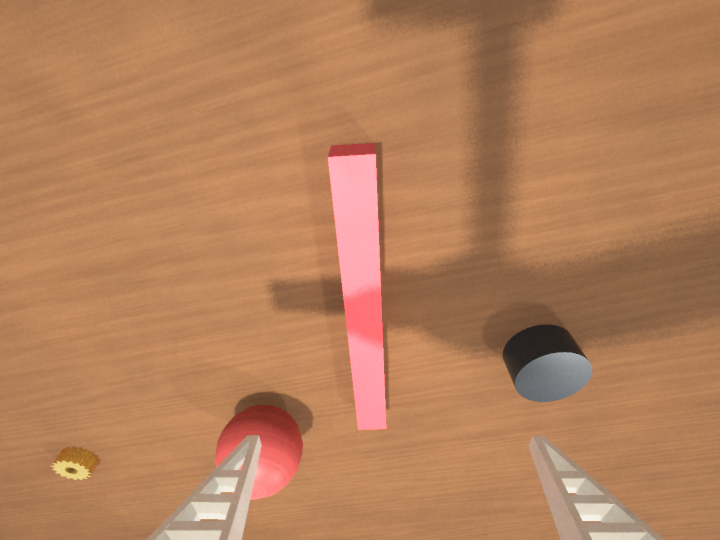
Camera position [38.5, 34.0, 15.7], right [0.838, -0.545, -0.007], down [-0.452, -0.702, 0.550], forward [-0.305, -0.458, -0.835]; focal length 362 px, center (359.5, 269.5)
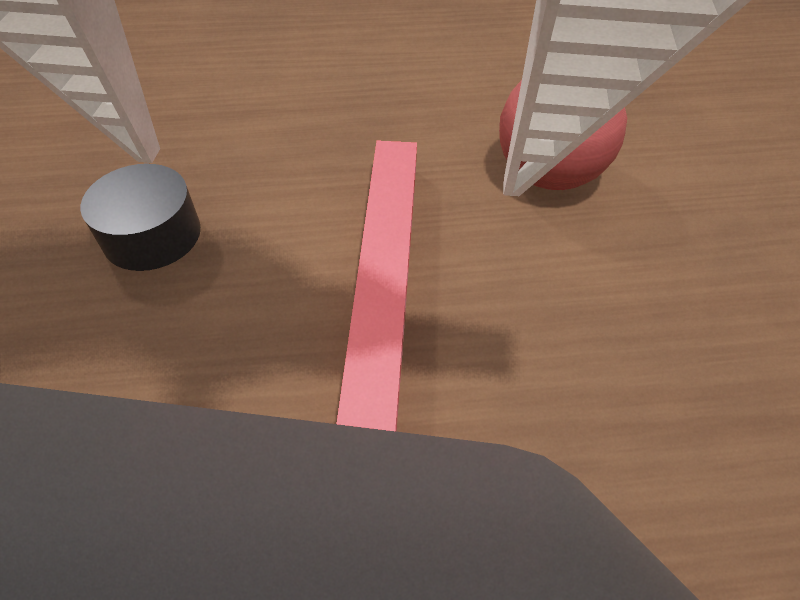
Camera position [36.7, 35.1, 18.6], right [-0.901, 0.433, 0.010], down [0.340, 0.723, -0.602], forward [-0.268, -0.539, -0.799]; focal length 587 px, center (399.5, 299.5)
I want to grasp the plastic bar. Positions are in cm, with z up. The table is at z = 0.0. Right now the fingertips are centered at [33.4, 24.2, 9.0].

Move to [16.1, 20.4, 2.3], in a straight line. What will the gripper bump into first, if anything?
The ball

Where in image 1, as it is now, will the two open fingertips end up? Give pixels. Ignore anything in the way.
[126, 454] and [256, 454]
